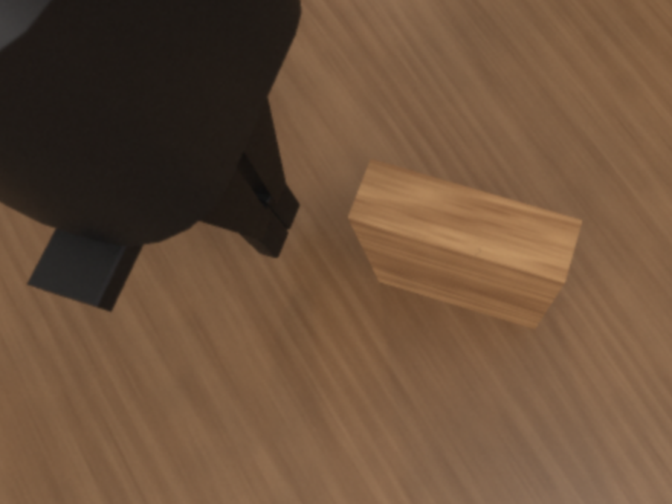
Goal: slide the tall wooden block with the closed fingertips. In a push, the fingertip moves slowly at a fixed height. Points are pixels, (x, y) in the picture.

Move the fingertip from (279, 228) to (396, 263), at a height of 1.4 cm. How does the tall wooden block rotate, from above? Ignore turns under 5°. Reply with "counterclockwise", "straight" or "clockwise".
straight
